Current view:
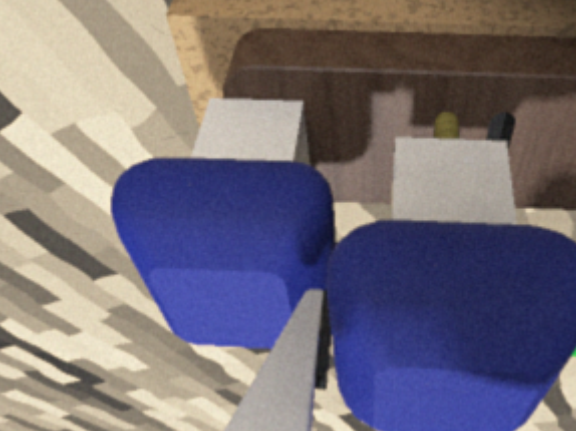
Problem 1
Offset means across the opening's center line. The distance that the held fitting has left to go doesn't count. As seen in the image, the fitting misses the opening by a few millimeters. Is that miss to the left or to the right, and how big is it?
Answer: To the left, 14 mm
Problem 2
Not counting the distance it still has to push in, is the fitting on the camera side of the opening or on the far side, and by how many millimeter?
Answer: On the camera side, 13 mm.
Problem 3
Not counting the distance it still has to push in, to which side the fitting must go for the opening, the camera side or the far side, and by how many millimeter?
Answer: To the far side, 13 mm.
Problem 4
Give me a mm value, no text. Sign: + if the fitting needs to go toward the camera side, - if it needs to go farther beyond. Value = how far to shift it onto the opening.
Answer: -13
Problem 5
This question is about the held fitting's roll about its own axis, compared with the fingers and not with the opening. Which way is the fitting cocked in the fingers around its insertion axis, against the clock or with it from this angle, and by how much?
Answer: Against the clock, 4.5°
